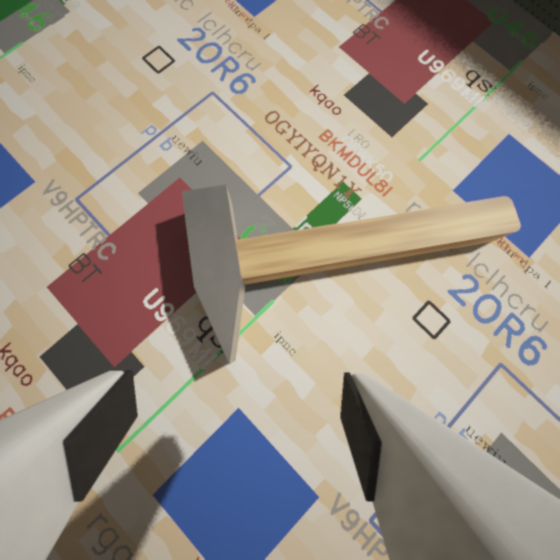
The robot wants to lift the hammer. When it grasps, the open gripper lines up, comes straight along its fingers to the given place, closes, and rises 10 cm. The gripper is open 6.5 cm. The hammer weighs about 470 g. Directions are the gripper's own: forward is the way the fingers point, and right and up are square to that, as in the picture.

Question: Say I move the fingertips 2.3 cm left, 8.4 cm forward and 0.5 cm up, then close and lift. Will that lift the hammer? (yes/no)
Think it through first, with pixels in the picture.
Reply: Open fingertips: [161, 296] and [272, 298]
Their height above the table: 1.4 cm
Way in: clear.
The fingers overlap it by 1.7 cm from their tips.
Width at the pads: 2.5 cm
Once gripped, the pads press on it about 10° from head-on.
Weight: about 470 g
Center of mass: [234, 257]
The pads can hold that.
Answer: yes
